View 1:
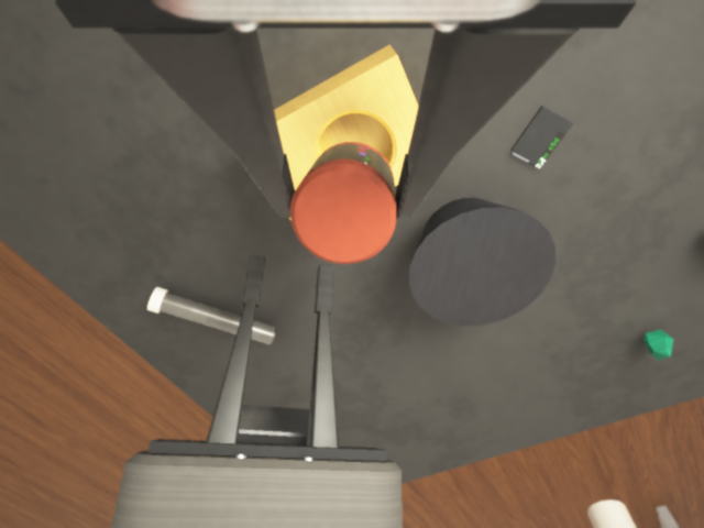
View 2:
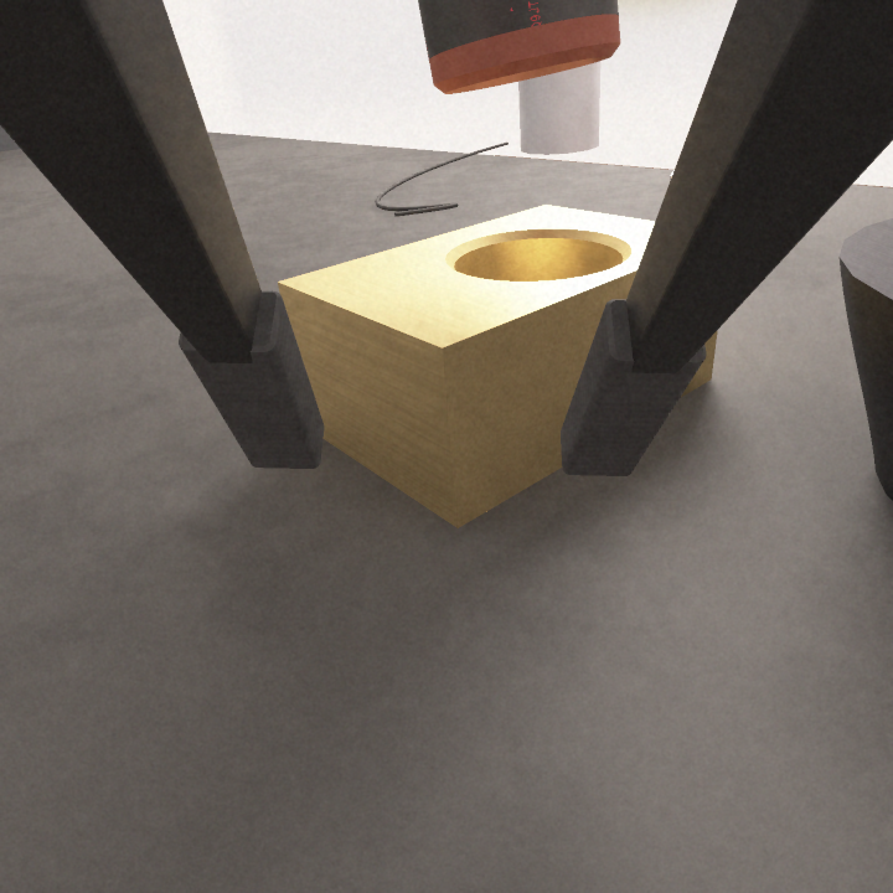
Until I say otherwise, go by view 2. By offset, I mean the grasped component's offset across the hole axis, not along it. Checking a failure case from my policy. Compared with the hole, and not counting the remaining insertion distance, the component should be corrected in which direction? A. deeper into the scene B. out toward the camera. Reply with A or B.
A

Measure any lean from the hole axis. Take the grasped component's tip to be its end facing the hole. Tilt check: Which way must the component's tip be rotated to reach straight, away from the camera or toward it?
The tip must be rotated 5.6° away from the camera.

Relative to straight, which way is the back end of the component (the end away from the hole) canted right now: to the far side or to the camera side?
Far side

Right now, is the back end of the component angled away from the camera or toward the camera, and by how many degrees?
Away from the camera, 5.6 degrees

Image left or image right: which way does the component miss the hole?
Image left

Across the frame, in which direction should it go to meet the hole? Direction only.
right

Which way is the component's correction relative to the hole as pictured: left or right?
Right

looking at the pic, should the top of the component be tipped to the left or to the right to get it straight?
right

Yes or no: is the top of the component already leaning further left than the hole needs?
yes
